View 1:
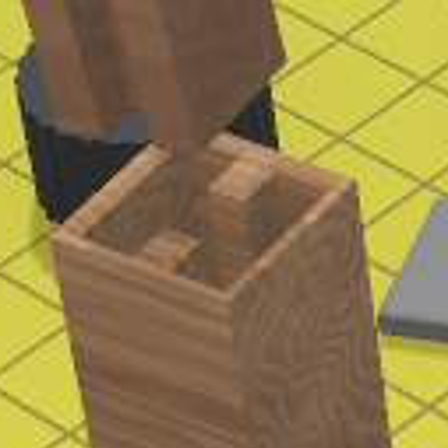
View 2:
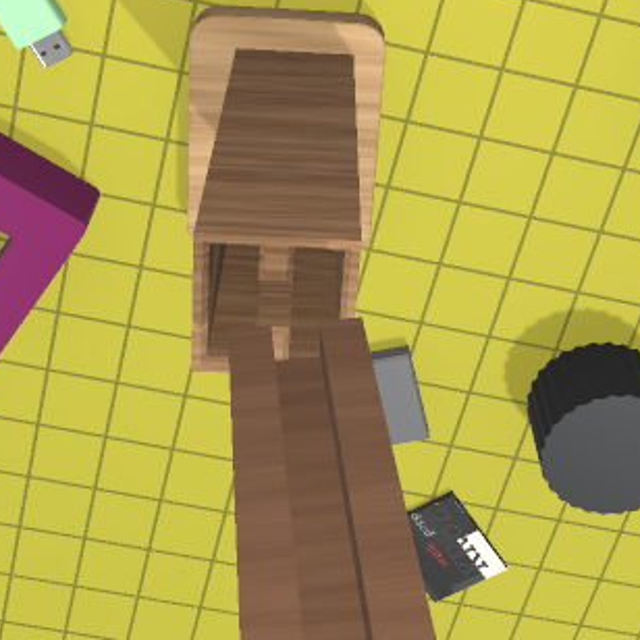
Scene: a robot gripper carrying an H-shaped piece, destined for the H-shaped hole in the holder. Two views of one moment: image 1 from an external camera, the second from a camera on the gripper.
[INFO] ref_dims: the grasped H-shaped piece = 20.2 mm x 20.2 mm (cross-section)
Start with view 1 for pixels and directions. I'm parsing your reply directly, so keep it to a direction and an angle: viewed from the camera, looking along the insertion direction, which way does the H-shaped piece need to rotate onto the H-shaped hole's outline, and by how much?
clockwise 4.6°
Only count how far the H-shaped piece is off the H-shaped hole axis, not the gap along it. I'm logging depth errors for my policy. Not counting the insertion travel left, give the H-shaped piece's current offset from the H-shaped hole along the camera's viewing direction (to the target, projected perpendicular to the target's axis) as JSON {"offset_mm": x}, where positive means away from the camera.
{"offset_mm": 5.1}
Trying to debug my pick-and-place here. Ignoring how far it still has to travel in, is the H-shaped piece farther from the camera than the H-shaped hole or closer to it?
Farther
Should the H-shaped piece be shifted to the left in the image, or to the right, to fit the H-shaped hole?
It should be shifted to the right.
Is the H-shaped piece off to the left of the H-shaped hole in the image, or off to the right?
It's off to the left.
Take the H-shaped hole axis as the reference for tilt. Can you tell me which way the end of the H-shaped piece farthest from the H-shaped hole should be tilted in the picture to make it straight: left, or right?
Right
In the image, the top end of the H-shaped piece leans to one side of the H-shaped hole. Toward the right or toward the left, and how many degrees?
Toward the left, 5.1°
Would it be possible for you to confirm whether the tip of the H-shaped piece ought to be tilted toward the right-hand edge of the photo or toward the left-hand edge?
It ought to be tilted toward the left-hand edge.
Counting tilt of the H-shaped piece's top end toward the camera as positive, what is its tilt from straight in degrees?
-4.4°
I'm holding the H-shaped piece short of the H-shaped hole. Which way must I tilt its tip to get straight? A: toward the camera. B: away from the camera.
B
